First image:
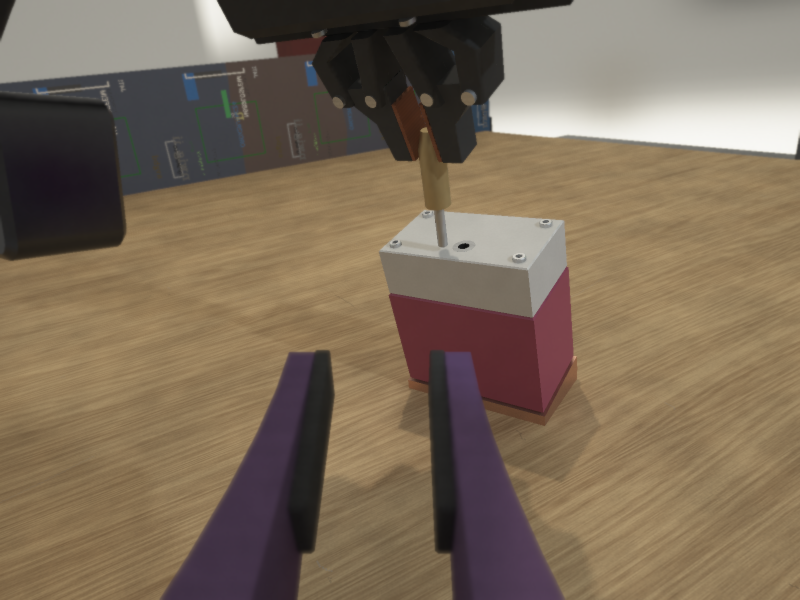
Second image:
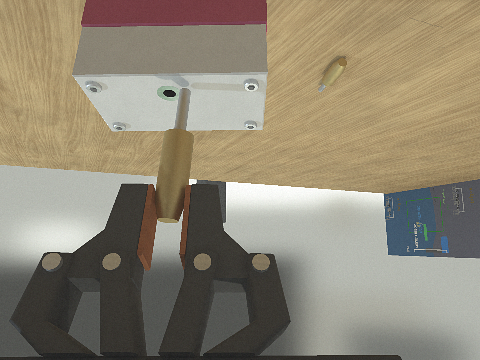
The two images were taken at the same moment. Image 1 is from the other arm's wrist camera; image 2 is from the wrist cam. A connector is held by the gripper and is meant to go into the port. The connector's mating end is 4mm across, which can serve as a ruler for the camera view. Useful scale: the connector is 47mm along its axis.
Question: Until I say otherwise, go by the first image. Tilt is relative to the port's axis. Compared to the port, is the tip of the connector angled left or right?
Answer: Left.
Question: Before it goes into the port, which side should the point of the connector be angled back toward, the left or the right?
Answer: It should be angled back toward the right.
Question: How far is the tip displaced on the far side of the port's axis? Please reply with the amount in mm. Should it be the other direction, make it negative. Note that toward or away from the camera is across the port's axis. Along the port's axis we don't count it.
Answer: 0
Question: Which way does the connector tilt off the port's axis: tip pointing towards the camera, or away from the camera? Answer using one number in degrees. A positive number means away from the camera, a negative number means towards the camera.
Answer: 1
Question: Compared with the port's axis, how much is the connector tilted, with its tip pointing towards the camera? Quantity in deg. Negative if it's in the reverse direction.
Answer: -1
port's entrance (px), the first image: (463, 246)
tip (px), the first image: (443, 245)
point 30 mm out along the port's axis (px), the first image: (451, 176)
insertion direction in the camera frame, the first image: [0.20, 0.82, 0.54]
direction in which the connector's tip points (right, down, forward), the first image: [0.14, 0.82, 0.55]
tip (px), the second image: (185, 90)
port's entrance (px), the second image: (169, 93)
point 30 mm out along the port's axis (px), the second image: (163, 168)
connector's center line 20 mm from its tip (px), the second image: (178, 141)
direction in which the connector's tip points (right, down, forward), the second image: [0.06, -0.94, 0.35]
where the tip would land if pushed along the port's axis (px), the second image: (186, 85)
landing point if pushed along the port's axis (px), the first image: (443, 250)
